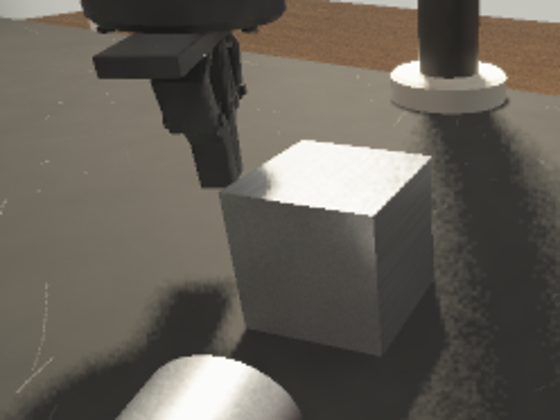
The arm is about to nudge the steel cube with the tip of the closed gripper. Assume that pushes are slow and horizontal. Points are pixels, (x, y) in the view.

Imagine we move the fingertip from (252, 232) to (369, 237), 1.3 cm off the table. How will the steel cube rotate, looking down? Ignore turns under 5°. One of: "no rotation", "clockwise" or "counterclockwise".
clockwise
